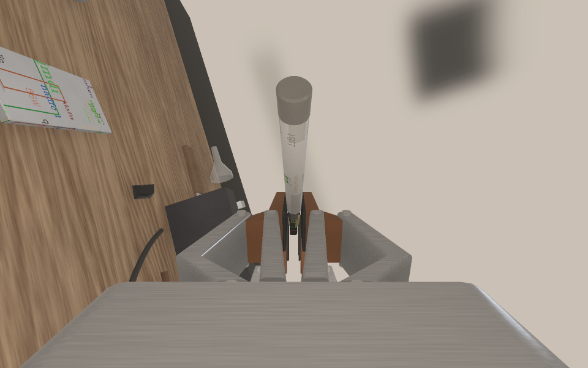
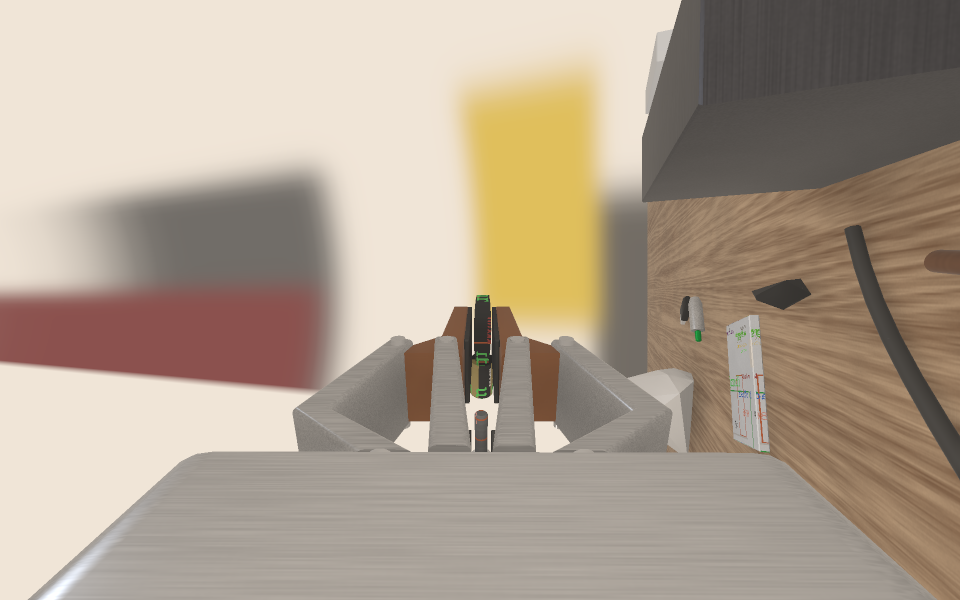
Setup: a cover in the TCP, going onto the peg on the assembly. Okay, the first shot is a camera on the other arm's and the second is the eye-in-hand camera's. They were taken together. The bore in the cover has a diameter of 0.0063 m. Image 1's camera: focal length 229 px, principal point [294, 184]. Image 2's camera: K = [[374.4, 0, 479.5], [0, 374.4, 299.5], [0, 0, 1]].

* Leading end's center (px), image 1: [293, 214]
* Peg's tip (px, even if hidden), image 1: [294, 218]
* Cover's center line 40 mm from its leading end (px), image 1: [293, 230]
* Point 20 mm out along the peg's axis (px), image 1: [294, 225]
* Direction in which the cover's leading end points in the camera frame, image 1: [0.01, -0.49, -0.87]
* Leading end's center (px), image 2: [481, 391]
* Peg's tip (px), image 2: [481, 412]
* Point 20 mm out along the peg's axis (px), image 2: [481, 373]
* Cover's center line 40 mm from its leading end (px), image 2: [482, 311]
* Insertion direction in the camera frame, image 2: [0.00, 0.93, 0.37]
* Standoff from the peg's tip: 7.2 mm
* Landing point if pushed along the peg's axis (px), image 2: [481, 405]
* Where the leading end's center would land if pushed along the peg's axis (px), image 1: [293, 211]

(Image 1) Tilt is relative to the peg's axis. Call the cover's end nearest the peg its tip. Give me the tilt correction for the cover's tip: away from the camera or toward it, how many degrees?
Toward the camera, 4°

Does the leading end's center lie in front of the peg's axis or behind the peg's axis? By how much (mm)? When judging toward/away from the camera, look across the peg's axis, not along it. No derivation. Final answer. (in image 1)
Behind, 5.3 mm

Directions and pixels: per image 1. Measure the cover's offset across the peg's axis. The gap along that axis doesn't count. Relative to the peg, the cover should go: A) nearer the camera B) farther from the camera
A

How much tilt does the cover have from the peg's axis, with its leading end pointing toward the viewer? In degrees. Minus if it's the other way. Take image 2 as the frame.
-4

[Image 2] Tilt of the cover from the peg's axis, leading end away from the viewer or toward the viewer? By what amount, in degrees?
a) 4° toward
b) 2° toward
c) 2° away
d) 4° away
d
